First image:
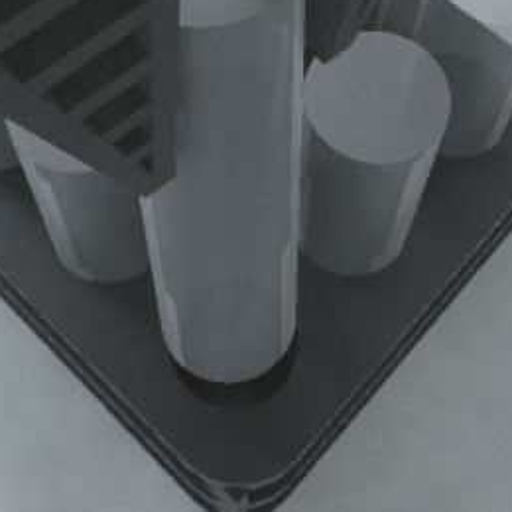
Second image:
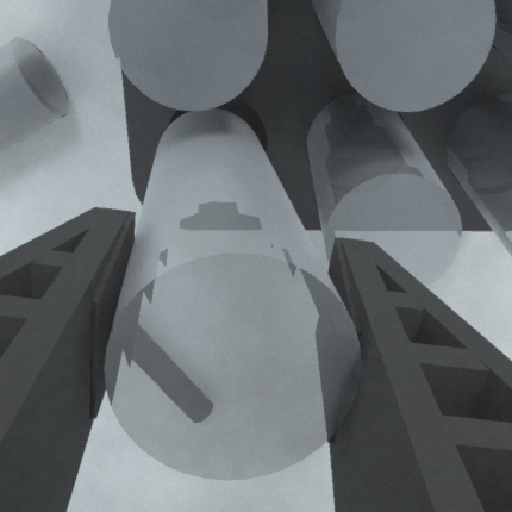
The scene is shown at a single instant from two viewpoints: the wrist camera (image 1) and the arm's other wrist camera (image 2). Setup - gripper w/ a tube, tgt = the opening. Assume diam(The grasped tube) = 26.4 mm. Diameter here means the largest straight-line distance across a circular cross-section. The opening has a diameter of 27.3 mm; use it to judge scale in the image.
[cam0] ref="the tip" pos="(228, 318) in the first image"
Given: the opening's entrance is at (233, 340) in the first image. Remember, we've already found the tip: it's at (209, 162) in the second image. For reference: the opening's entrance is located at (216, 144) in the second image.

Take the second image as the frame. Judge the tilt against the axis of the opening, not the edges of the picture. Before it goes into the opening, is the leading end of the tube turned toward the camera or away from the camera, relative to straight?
away
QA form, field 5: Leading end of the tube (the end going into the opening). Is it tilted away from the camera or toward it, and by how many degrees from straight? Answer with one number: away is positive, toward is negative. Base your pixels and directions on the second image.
8.1°
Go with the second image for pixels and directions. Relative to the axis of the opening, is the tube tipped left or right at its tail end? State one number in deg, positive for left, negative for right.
-3.7
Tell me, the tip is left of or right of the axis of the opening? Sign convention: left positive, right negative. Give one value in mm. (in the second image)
1
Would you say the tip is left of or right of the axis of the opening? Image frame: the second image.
Left
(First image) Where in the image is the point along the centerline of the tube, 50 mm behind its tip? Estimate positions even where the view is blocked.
(219, 186)
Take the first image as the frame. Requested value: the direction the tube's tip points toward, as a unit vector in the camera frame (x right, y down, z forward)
[0.02, 0.67, 0.74]
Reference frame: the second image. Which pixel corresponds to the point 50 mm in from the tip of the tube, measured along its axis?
(216, 218)
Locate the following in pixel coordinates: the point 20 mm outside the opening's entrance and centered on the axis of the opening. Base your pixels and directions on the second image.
(211, 169)
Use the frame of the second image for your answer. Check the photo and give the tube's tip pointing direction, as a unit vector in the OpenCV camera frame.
[-0.10, -0.39, 0.92]
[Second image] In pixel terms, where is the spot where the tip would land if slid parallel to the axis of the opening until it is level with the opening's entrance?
(214, 142)
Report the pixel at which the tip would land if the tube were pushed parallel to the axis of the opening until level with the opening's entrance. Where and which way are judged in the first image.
(229, 340)
